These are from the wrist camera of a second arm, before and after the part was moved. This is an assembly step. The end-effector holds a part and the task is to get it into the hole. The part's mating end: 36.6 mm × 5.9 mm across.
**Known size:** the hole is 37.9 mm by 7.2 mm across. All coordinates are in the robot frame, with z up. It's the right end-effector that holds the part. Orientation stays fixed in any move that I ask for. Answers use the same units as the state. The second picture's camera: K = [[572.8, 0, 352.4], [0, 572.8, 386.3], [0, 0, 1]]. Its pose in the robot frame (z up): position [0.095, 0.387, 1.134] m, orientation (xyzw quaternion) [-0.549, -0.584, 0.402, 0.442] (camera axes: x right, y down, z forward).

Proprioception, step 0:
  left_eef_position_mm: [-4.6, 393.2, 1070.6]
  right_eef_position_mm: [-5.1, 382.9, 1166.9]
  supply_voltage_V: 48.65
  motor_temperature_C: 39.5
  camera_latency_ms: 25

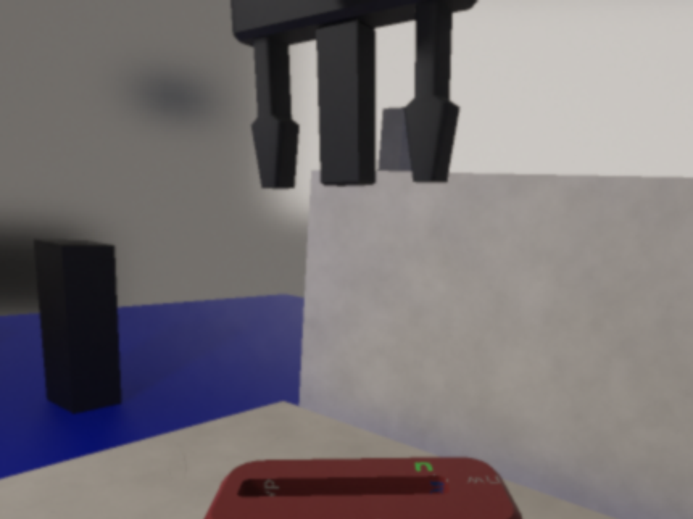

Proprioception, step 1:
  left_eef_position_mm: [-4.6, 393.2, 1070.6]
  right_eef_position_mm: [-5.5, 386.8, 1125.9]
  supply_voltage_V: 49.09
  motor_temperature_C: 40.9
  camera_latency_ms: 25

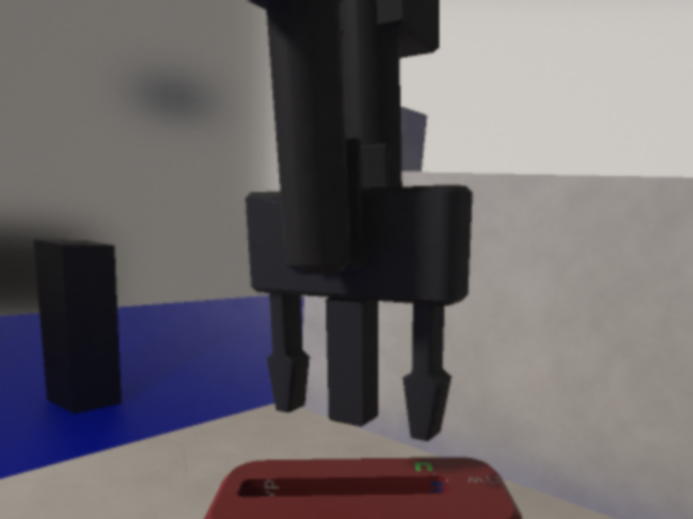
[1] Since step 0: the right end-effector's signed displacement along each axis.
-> [-0.4, 3.9, -41.0]

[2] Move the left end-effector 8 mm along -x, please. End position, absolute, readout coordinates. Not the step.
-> [-12.6, 393.2, 1070.6]
